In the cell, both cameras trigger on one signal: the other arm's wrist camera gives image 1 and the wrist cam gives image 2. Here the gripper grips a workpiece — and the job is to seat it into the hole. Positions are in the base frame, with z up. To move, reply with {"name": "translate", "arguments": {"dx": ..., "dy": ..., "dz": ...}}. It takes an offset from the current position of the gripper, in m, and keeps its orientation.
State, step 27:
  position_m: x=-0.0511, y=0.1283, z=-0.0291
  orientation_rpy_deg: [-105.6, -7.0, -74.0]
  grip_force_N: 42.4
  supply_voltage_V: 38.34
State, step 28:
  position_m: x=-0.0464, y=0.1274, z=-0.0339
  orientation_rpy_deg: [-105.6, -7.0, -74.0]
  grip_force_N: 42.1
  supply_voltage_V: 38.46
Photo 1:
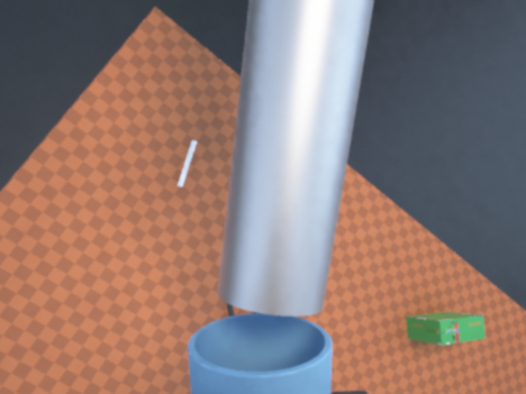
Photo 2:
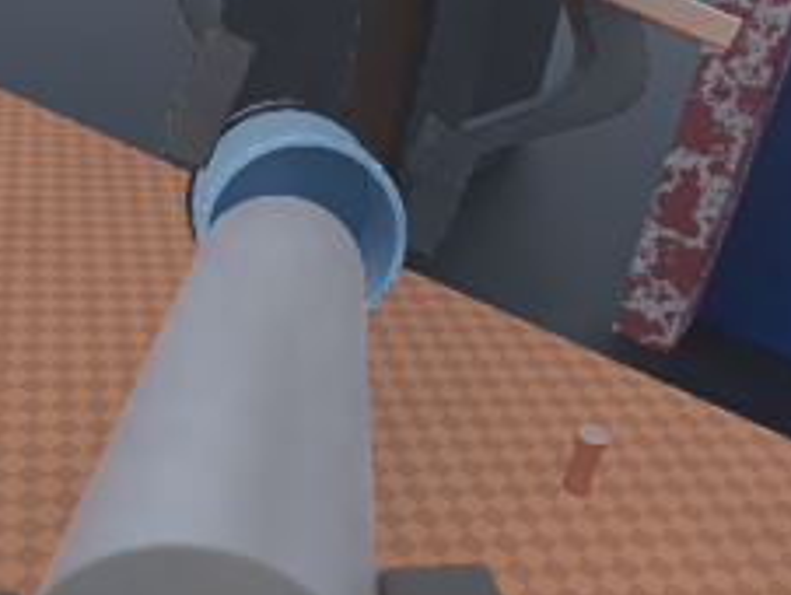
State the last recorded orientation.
[-105.6, -7.0, -74.0]

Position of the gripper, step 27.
x=-0.0511, y=0.1283, z=-0.0291
